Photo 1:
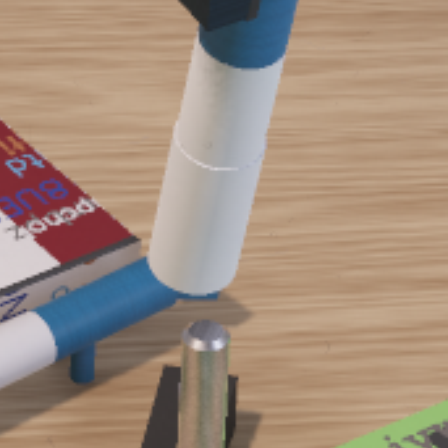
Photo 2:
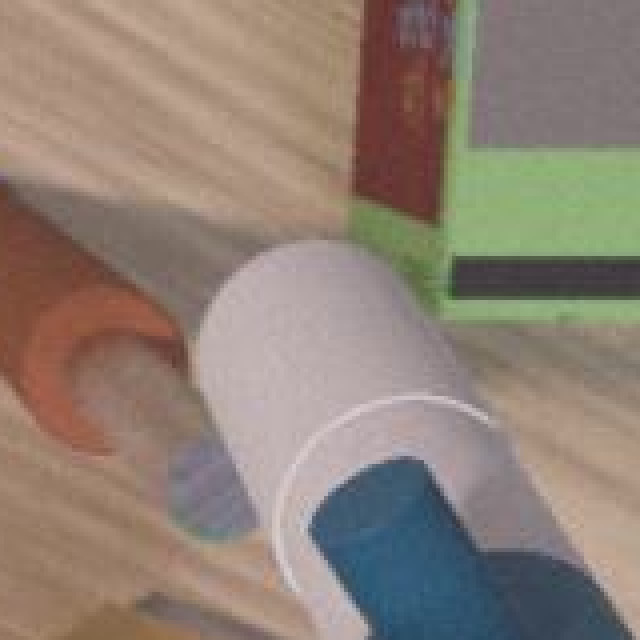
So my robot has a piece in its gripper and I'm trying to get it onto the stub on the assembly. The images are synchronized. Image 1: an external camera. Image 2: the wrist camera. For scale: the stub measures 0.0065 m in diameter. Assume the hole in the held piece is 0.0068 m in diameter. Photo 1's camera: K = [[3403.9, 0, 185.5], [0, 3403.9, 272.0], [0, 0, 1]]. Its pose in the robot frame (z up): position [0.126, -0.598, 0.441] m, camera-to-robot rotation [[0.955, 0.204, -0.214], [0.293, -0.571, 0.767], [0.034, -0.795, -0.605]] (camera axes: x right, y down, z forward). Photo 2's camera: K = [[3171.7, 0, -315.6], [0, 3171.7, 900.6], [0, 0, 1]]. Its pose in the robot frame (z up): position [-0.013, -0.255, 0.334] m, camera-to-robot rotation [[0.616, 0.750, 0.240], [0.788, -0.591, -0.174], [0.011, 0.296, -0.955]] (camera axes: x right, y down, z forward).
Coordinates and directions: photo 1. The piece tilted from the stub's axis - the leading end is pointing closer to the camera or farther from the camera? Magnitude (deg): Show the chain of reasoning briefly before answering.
If it were straight, the piece would be seen about 53° from end-on
It's seen about 44° from end-on
Its back end leans 53 - 44 = 9° closer to the camera, so its leading end points farther from the camera
Answer: Farther, 9°

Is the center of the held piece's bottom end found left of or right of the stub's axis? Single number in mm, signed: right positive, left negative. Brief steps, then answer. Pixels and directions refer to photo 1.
Leading end at x=191, y=262, stub at x=206, y=330
Gap along the axis ≈ 4.7 mm
Pushed straight on, it lands at x=190, y=290
Its miss has a component of 17.5 px left
Scale that way ≈ 7.33 px/mm
Offset = 17.5 / 7.33 = 2.4 mm
Answer: -2.4

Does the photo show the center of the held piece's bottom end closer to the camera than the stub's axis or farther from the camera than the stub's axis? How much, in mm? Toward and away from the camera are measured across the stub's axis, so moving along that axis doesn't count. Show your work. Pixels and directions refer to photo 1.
Photo 1: leading end at x=191, y=262, stub at x=206, y=330
Photo 2: leading end at x=308, y=347, stub at x=223, y=488
Let g be the gap along the axis, d the offset away from photo 1's camera, and s the offset to the right in photo 1
s ≈ -2.4 mm
In photo 1 it looks 9.2 mm out along the axis: 0.79 g + 0.62 d = 9.2
In photo 2 it looks -8.5 mm across the axis (down is positive): -0.99 d - 0.12 s = -8.5
Solving: g = 4.7 mm, d = 8.9 mm
Answer: Farther, 8.9 mm

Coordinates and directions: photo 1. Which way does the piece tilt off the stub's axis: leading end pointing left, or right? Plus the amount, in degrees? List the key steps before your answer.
Leading end at x=191, y=262
30 mm back along its center line: x=226, y=106
If it were straight, that would be at x=199, y=80
The difference has a component of 28.1 px right
At about 7.65 px/mm, that's 28.1 / 7.65 = 3.7 mm
Its back end leans asin(3.7 / 30) = 7° that way, so its leading end points left
Answer: Left, 7°
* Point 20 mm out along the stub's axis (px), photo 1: x=212, y=211
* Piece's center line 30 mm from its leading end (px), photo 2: x=427, y=562
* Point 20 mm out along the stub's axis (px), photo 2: x=291, y=556
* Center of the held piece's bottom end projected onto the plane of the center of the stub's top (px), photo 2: x=291, y=336

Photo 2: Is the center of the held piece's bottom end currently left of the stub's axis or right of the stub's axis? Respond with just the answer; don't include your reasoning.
Right

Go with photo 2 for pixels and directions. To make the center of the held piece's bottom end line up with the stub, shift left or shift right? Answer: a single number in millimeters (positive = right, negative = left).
-3.4
